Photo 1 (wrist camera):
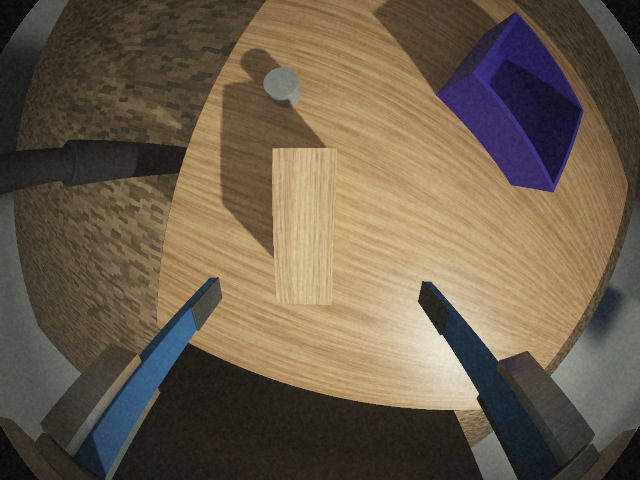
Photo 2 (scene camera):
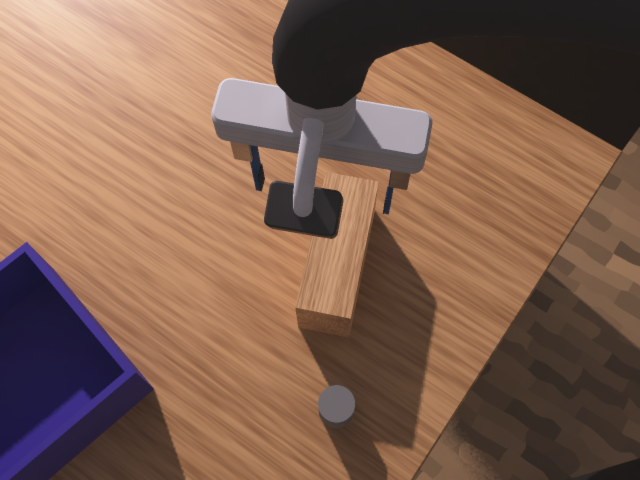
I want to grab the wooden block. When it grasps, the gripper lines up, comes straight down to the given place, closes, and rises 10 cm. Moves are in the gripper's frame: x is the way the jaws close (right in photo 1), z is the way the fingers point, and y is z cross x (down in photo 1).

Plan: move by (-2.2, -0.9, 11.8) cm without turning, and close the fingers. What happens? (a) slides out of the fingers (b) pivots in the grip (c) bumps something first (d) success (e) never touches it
d
